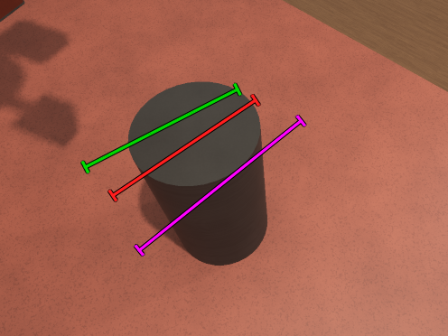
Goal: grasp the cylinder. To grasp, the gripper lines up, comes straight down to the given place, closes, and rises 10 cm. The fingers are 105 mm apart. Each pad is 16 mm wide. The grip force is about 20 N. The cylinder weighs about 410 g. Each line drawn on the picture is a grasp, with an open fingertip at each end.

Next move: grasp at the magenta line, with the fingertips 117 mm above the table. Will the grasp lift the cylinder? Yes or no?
No
